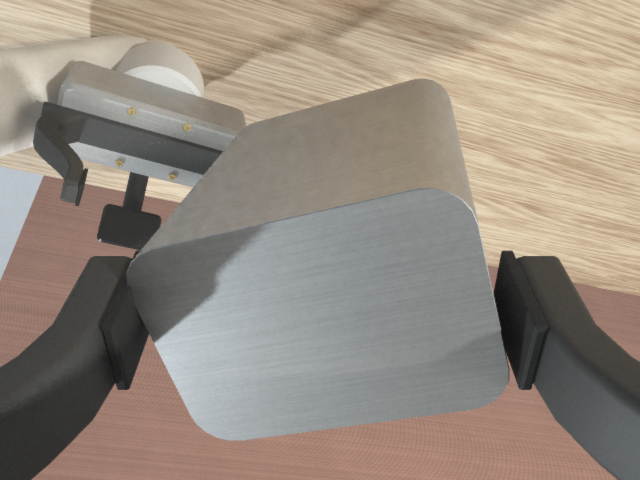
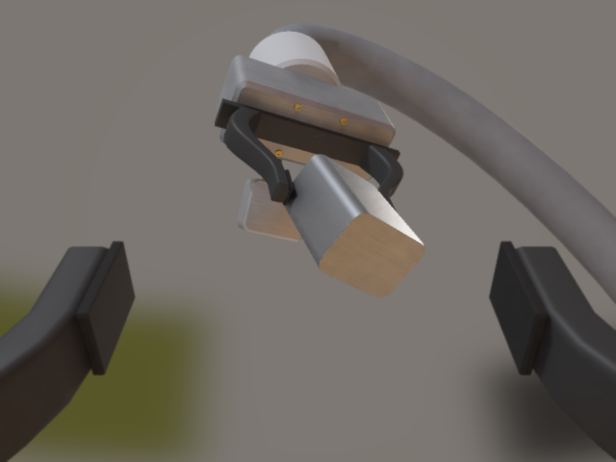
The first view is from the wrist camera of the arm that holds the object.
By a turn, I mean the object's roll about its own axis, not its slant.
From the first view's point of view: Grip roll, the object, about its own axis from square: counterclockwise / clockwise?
counterclockwise
